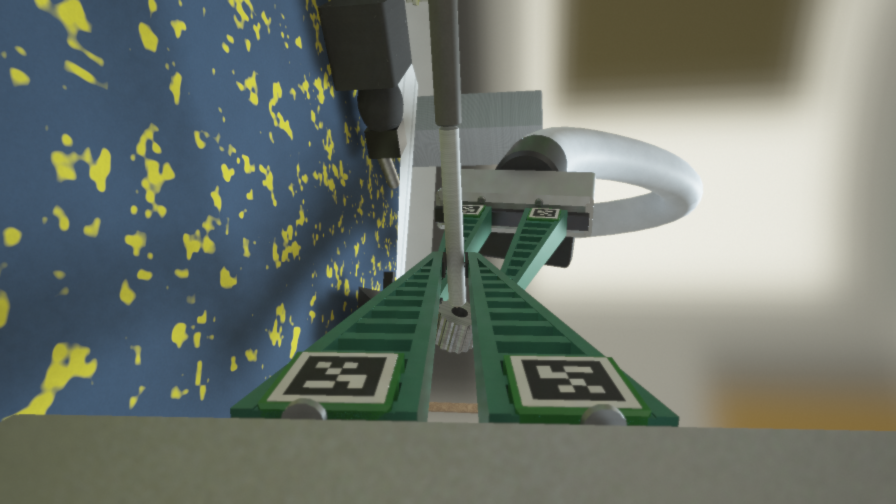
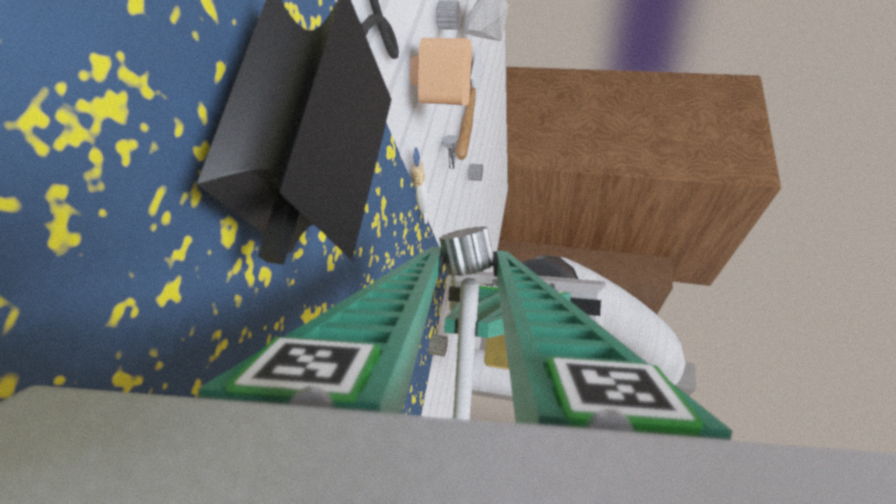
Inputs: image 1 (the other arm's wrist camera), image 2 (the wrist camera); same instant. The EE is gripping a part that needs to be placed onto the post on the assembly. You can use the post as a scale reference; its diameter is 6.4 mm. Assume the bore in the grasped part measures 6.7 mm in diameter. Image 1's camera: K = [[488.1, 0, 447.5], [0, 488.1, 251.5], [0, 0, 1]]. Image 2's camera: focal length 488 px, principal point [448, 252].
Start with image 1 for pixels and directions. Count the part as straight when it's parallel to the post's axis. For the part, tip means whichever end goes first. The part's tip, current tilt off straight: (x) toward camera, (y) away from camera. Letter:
x
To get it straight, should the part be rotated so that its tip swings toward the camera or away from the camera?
Away from the camera
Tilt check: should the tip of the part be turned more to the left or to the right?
left
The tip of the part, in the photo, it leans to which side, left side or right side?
right
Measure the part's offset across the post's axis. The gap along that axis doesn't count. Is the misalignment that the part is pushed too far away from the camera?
Yes
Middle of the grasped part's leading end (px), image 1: [459, 312]
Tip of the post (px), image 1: [457, 304]
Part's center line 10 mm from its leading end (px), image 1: [454, 332]
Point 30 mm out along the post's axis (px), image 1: [460, 369]
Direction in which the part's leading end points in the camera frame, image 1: [0.21, -0.86, -0.46]
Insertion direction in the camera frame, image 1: [-0.05, -0.91, -0.40]
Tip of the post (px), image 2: [470, 279]
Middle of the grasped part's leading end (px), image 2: [471, 268]
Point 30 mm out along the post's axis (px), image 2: [475, 195]
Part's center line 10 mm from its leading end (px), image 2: [464, 241]
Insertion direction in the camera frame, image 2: [-0.05, 0.97, 0.22]
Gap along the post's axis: 4.6 mm
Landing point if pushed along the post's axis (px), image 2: [470, 281]
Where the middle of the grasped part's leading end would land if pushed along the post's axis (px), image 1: [459, 301]
